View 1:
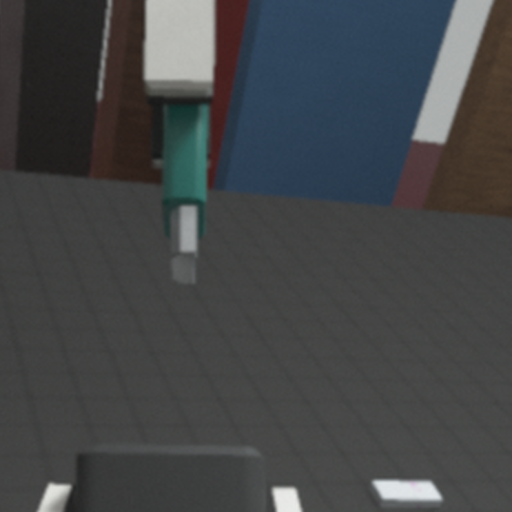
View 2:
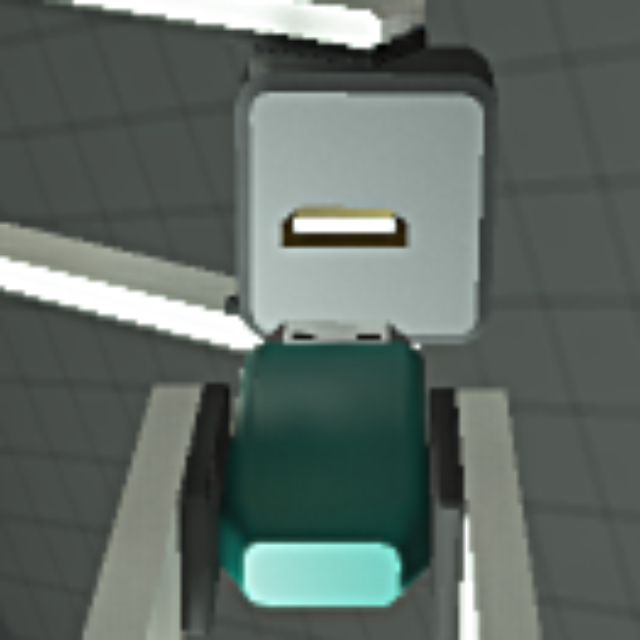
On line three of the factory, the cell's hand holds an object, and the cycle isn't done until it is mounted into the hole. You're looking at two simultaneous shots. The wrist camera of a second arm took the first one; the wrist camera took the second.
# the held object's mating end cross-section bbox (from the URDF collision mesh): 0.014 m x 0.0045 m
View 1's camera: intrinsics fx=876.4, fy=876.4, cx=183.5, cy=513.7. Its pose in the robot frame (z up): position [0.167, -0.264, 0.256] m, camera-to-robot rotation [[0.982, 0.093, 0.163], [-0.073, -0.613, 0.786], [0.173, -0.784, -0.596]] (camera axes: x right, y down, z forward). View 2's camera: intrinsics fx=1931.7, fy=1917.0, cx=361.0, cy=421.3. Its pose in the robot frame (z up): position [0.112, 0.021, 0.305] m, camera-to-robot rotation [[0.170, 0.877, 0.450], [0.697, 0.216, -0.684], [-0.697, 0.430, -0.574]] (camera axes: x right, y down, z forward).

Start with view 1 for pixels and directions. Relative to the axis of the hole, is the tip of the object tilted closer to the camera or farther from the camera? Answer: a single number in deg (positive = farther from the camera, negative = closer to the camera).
0.0

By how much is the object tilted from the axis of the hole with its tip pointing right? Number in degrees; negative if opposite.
0.0

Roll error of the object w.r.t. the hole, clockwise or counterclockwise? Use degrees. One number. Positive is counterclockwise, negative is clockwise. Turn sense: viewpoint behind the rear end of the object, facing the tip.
0.0
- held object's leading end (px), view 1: (183, 269)
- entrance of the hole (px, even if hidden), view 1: (179, 457)
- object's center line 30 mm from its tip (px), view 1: (186, 115)
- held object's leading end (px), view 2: (336, 341)
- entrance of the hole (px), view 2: (344, 227)
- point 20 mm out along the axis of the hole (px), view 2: (340, 288)
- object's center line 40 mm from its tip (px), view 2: (324, 532)
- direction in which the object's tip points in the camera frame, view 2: [0.01, -0.41, 0.91]
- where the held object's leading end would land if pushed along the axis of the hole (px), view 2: (344, 227)
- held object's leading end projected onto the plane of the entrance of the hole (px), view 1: (179, 457)
